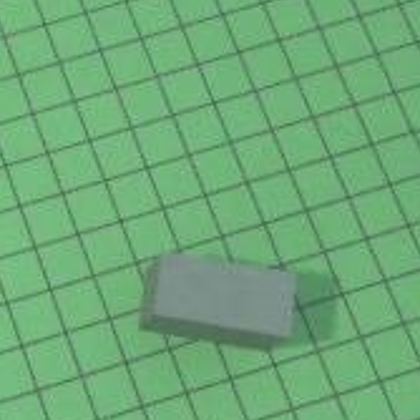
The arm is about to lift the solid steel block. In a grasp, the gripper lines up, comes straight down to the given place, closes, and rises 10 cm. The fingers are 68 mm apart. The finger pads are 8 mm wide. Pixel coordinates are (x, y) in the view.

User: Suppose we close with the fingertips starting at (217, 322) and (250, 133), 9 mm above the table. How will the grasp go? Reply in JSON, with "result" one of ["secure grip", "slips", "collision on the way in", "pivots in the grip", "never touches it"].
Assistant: {"result": "collision on the way in"}
